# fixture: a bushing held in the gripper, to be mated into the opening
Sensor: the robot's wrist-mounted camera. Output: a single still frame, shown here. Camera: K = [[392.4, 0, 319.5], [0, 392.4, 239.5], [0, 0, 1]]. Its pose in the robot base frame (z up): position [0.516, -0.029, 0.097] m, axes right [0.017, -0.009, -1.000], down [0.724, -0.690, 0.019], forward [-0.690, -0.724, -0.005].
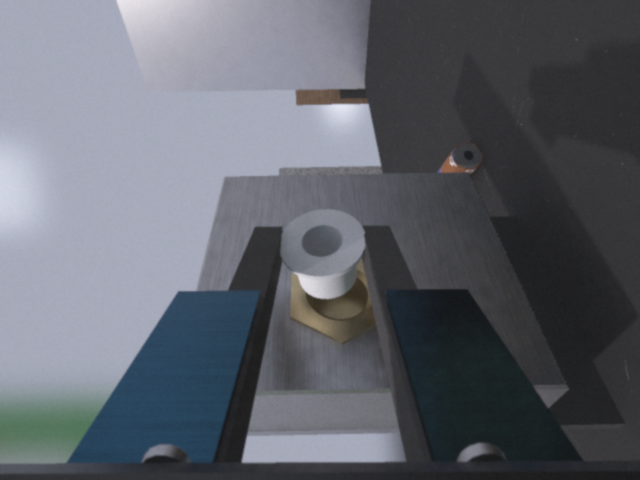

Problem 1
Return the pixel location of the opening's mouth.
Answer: [339, 291]

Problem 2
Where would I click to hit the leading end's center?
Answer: [327, 273]

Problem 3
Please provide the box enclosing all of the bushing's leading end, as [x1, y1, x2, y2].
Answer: [299, 250, 356, 298]

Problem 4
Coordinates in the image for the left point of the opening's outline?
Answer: [311, 290]

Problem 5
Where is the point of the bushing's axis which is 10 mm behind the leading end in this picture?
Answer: [324, 257]

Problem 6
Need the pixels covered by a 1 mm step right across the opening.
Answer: 2.6

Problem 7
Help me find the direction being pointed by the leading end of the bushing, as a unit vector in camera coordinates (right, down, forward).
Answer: [0.12, 0.64, 0.76]

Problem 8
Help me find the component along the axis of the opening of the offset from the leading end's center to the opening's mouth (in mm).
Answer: 7.5

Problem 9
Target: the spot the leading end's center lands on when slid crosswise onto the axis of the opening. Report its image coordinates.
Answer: [340, 279]

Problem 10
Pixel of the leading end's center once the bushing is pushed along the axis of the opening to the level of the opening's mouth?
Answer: [327, 285]

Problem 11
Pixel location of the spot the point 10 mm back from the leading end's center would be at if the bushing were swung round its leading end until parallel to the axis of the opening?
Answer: [327, 256]

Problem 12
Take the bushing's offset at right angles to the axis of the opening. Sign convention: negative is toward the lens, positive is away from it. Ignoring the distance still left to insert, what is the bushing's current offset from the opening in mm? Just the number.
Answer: 2.4

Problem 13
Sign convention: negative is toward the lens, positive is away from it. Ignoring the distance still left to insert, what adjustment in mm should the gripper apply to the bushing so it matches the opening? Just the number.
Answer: -2.4

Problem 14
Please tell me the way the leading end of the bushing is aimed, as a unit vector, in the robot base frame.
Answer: [-0.06, -0.99, -0.11]

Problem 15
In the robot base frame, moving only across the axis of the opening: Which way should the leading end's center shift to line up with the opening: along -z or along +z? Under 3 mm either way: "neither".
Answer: -z

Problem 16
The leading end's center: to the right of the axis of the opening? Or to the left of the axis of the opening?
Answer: Left

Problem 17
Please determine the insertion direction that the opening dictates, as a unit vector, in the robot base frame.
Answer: [0.00, -1.00, 0.00]

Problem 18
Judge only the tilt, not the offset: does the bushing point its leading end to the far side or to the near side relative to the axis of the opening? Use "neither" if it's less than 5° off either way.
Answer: neither

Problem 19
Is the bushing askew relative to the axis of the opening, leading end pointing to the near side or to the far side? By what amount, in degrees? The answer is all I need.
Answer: 4° to the far side

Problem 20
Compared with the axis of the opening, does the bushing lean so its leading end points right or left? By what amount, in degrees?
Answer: 6° right

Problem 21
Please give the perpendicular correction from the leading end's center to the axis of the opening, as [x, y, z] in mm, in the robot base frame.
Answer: [2.7, 0.0, -4.6]
